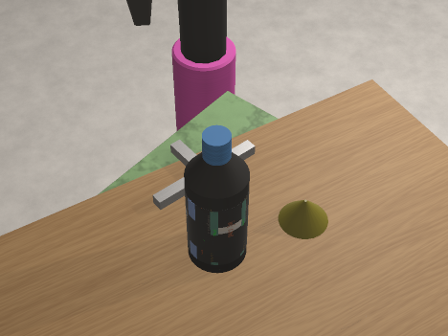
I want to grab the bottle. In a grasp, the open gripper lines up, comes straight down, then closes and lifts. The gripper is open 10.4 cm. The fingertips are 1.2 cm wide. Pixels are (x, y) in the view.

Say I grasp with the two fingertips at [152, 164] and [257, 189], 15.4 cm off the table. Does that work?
No
